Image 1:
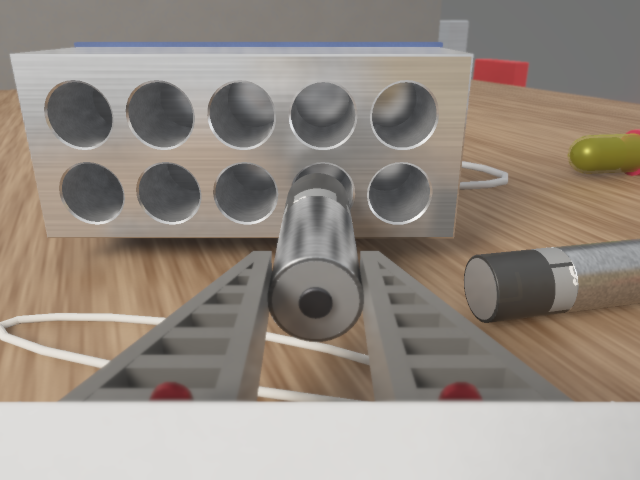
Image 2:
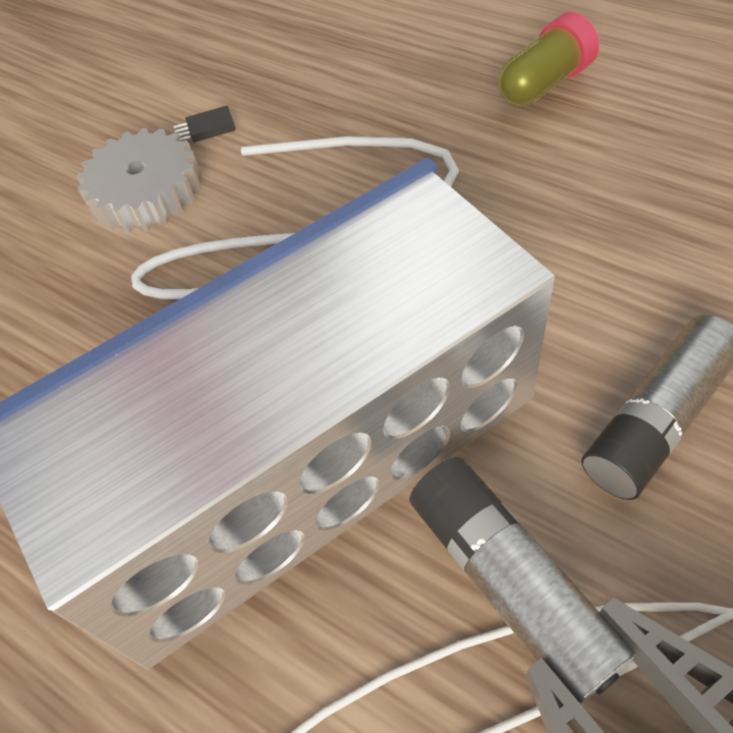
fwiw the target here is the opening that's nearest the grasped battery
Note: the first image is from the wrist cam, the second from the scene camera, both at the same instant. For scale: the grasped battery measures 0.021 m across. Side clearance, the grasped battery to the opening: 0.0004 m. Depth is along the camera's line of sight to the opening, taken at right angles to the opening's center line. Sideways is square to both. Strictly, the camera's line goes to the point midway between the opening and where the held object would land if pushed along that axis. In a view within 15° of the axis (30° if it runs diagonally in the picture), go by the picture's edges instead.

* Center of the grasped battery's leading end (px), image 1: (317, 202)
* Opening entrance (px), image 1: (322, 194)
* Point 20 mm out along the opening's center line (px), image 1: (323, 212)
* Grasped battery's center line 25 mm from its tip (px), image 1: (317, 228)
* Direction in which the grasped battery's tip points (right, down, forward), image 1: [0.01, -0.37, 0.93]
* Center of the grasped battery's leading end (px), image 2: (436, 480)
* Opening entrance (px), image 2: (420, 453)
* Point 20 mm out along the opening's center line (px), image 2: (462, 501)
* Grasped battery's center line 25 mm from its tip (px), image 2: (490, 544)
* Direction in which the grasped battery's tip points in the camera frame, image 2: [-0.57, -0.65, 0.50]
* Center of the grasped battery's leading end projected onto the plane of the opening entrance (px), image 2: (416, 456)
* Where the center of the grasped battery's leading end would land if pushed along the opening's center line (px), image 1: (317, 194)
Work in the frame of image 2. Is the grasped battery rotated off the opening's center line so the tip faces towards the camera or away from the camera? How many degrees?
1° away
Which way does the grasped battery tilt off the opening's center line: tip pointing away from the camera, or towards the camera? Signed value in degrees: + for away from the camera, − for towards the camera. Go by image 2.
1
